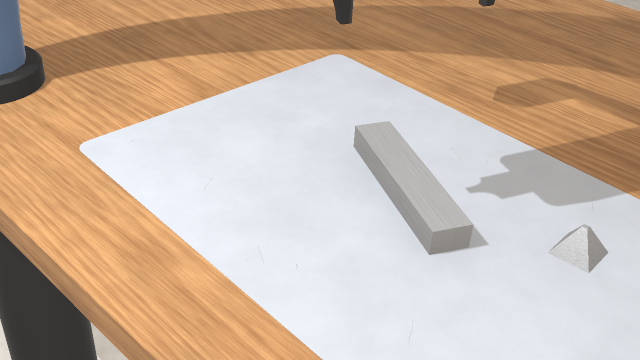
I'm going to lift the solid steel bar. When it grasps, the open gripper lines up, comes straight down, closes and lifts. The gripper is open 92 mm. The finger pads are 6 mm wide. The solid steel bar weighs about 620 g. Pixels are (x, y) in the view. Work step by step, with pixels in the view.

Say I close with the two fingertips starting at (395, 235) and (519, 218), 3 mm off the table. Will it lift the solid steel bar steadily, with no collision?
Way in: clear.
The fingers overlap it by 16 mm from their tips.
Width at the pads: 30 mm
Once gripped, the pads press on it about 10° from head-on.
Weight: about 620 g
Center of mass: (407, 181), 50 mm horizontally from the middle of where it's gripped
That's more twist than the pads can resist.
Answer: No
